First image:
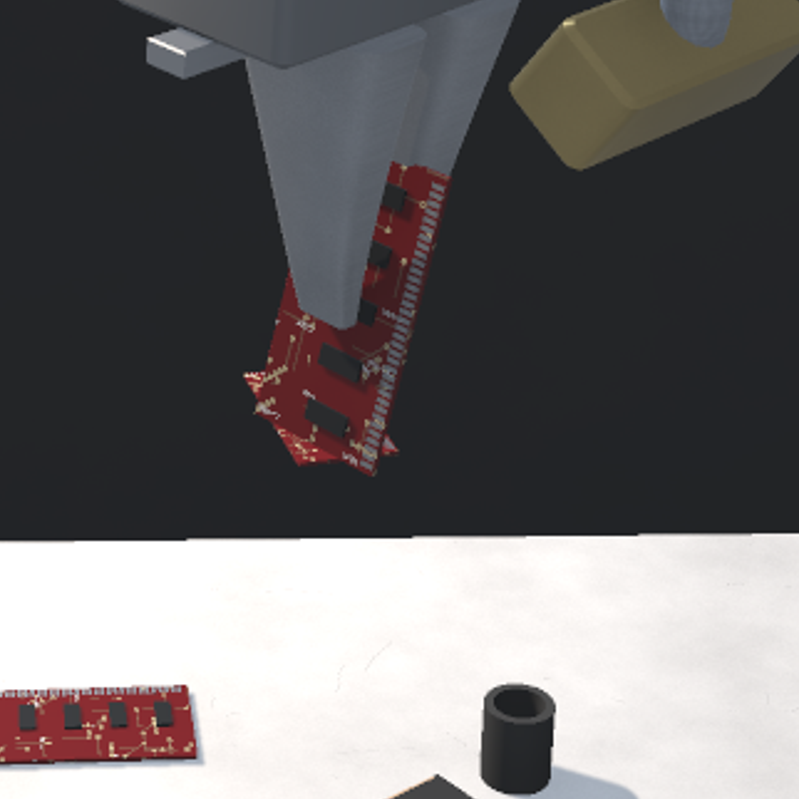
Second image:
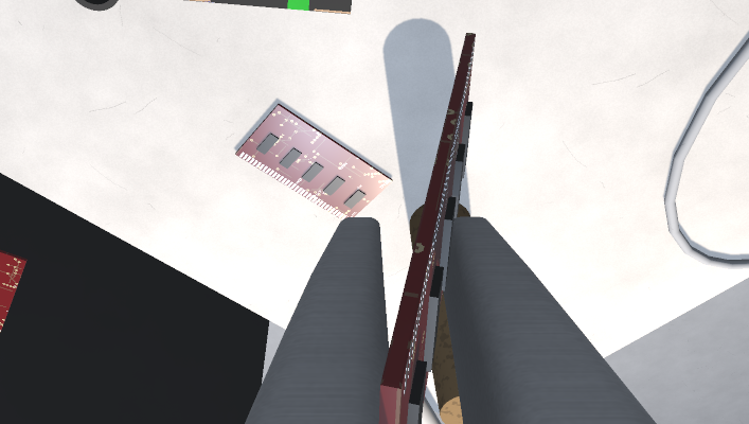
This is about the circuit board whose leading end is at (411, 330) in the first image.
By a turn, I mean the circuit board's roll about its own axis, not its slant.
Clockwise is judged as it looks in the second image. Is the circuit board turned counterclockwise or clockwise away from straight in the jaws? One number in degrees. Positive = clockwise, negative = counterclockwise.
14
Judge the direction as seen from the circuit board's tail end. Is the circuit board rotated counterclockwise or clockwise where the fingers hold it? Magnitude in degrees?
counterclockwise, 14°
